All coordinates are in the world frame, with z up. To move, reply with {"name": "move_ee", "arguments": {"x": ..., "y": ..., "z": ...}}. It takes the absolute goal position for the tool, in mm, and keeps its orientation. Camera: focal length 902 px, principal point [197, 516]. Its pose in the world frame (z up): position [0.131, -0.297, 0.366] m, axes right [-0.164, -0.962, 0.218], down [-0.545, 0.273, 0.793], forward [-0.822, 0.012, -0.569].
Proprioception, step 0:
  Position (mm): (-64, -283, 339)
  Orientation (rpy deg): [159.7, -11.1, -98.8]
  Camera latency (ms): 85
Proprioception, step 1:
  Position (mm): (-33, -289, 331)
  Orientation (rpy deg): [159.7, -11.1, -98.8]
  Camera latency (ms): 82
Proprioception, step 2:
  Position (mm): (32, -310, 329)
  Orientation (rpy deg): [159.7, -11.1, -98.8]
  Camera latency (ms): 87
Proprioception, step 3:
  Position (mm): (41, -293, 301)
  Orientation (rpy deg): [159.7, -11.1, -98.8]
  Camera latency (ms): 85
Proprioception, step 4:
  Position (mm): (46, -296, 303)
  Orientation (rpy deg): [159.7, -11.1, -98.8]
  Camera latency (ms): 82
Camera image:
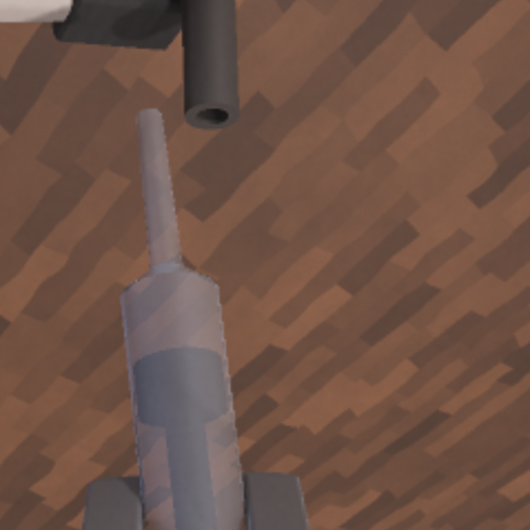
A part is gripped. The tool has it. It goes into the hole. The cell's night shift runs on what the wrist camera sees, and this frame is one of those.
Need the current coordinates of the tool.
(46, -296, 303)

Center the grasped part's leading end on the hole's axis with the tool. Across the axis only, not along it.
{"name": "move_ee", "arguments": {"x": 41, "y": -303, "z": 302}}
